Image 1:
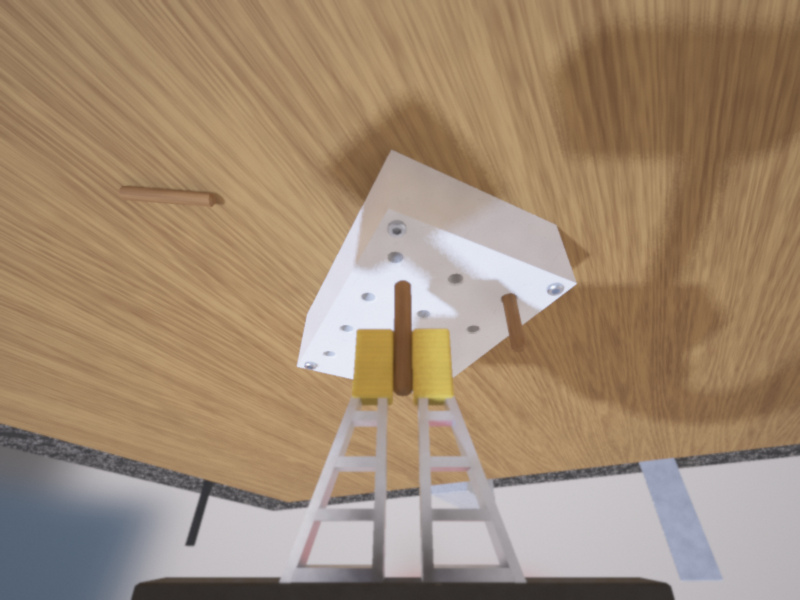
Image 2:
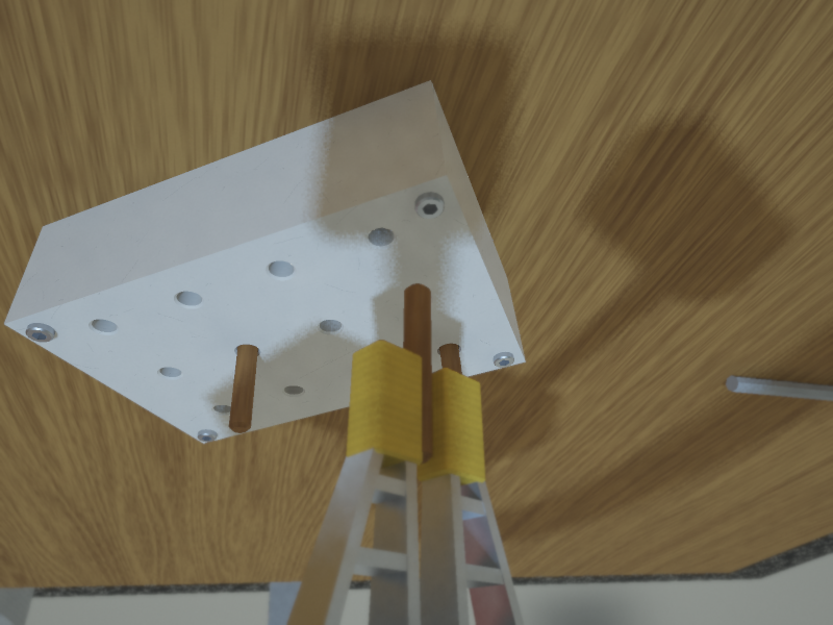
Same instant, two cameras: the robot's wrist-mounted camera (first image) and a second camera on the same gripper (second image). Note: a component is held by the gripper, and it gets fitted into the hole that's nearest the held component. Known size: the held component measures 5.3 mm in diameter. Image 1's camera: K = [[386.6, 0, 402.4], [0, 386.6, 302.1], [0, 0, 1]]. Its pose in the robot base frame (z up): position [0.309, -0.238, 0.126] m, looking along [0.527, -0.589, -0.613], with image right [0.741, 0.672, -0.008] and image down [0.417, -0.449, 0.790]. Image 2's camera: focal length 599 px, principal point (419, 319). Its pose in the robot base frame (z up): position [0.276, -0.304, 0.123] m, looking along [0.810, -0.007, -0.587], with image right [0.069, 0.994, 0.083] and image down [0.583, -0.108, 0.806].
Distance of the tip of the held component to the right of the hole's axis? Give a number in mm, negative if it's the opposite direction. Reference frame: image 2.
7

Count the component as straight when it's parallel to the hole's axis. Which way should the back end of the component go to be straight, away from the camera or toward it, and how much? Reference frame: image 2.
Toward the camera, 6 degrees.

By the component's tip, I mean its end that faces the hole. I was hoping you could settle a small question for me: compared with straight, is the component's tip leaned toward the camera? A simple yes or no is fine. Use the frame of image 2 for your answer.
Yes

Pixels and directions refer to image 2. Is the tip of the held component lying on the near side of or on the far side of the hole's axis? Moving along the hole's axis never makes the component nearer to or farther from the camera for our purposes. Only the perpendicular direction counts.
Near side

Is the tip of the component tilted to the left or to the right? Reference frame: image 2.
The tip is tilted to the right.

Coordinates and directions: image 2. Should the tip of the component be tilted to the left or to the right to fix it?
The tip should be tilted to the left.
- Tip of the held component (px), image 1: (402, 282)
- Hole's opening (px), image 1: (395, 258)
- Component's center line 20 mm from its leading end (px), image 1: (402, 342)
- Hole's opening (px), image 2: (381, 239)
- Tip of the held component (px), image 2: (417, 288)
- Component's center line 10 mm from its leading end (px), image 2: (417, 332)
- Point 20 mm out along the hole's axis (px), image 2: (385, 313)
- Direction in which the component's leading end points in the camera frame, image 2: [0.00, -0.86, 0.51]
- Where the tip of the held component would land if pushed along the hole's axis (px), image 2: (411, 228)
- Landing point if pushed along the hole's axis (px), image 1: (403, 244)

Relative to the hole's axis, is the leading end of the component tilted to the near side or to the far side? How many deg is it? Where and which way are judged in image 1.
7° to the near side

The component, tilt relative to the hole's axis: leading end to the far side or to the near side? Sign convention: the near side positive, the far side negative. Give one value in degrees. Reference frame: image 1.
7
